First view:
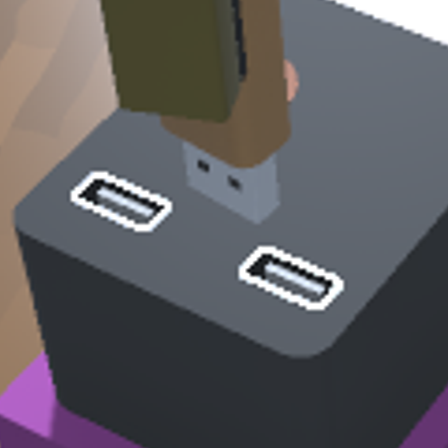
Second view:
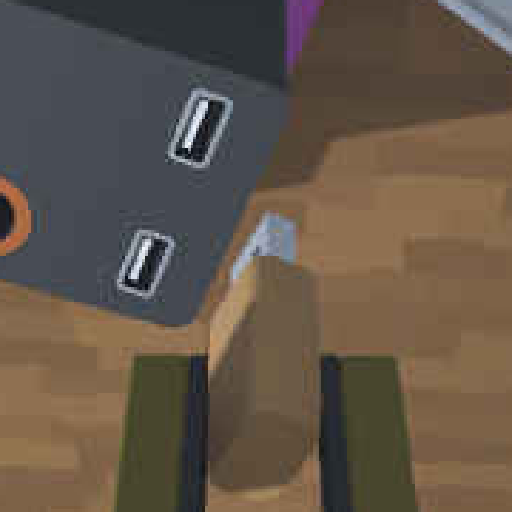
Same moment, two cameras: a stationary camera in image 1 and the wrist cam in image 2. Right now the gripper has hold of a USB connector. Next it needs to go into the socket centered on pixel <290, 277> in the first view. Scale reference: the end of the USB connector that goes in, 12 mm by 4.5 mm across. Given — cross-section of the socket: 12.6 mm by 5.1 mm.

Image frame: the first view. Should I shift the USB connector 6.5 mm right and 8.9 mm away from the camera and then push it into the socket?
Not yet. Roll the USB connector 6° counterclockwise, as seen from its rear end. Then make that move, and push it straight in.

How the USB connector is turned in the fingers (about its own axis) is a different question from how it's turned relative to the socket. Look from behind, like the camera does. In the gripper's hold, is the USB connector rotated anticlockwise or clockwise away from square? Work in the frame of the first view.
It's rotated clockwise by 26 degrees.
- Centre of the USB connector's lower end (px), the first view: x=234, y=196
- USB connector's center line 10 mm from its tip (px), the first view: x=227, y=140
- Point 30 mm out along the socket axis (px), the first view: x=275, y=122
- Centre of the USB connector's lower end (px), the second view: x=262, y=245
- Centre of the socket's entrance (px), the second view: x=199, y=129
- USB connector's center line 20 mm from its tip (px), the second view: x=263, y=340
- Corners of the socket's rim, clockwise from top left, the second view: x=197, y=93, x=227, y=103, x=202, y=163, x=173, y=154
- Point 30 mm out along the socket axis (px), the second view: x=188, y=244
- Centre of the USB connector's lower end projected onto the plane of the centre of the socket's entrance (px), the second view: x=264, y=146
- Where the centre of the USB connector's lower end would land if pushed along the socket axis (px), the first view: x=250, y=328
